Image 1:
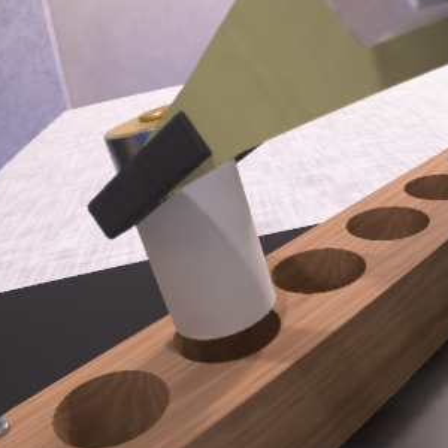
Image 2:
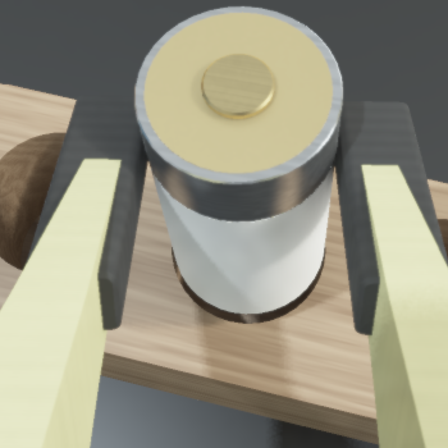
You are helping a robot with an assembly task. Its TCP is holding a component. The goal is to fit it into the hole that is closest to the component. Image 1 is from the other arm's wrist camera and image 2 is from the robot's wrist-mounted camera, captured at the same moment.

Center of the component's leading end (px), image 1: (224, 310)
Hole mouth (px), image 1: (226, 330)
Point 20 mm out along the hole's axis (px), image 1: (210, 259)
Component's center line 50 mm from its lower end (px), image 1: (159, 115)
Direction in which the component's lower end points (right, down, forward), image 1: [0.26, 0.87, 0.42]
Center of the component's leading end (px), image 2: (249, 242)
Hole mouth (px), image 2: (248, 246)
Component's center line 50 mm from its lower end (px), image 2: (238, 88)
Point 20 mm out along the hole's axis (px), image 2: (250, 210)
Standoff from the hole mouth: 6 mm
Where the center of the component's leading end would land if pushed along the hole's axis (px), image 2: (248, 252)
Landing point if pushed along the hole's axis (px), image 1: (229, 331)
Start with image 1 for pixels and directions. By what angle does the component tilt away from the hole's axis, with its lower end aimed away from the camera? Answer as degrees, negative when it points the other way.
-2
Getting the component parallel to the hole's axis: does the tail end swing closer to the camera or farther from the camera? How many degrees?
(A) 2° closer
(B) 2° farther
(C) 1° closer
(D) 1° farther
A
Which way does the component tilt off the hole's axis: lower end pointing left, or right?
Right
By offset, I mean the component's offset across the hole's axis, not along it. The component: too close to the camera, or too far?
Too close
